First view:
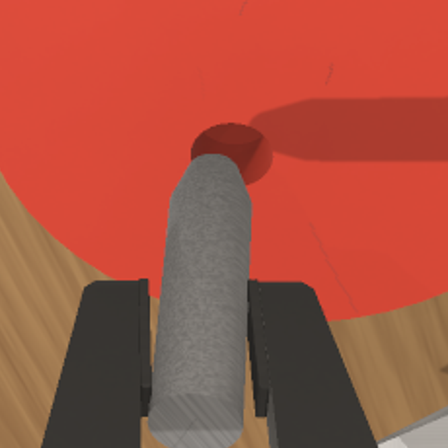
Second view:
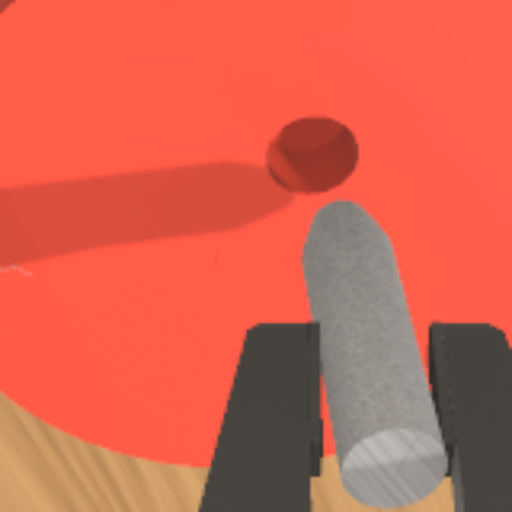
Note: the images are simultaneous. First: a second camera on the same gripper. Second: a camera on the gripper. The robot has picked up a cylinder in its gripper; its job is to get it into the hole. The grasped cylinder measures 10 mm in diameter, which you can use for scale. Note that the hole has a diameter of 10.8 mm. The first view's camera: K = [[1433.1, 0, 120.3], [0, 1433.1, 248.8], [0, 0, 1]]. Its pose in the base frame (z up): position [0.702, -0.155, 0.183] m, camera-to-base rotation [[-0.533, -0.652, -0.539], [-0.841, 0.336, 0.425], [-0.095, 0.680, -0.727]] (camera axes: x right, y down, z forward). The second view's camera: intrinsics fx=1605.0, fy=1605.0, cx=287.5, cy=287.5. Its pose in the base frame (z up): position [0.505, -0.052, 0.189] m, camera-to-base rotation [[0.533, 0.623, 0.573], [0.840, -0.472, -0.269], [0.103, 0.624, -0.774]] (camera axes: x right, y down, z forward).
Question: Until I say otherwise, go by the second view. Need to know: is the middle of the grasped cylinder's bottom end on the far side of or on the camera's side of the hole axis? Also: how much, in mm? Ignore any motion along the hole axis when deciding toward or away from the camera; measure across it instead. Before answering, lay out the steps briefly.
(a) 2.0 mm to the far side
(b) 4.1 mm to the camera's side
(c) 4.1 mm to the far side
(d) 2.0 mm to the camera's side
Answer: The second view: tip at (340, 224), hole at (312, 156)
The first view: tip at (213, 173), hole at (231, 155)
Let g be the gap along the axis, d the offset away from the second view's camera, and s the offset to the right in the second view
s ≈ 1.5 mm
In the second view it looks 8.1 mm out along the axis: 0.57 g + 0.82 d - 0.01 s = 8.1
In the first view it looks 2.3 mm out along the axis: 0.63 g - 0.76 d + 0.14 s = 2.3
Solving: g = 8.3 mm, d = 4.1 mm
=> c
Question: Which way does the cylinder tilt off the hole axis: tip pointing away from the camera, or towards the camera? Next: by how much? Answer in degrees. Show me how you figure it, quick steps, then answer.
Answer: Tip at (340, 224)
30 mm back along its center line: (378, 400)
If it were straight, that would be at (379, 406)
The difference has a component of 6.0 px towards the camera
At about 7.41 px/mm, that's 6.0 / 7.41 = 0.8 mm
Its tail end leans asin(0.8 / 30) = 2° that way, so its tip points away from the camera
=> 2 degrees away
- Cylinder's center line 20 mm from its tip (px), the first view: (204, 288)
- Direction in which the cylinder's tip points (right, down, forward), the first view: [0.09, -0.70, 0.71]
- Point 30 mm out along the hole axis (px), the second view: (346, 324)
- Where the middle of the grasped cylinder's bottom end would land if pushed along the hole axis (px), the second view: (331, 181)
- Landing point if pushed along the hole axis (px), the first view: (216, 132)
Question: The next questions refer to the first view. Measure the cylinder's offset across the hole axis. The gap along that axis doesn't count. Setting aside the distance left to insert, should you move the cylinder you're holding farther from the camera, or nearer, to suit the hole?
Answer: Farther
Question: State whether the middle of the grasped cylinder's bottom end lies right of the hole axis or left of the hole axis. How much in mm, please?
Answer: 2.2 mm left
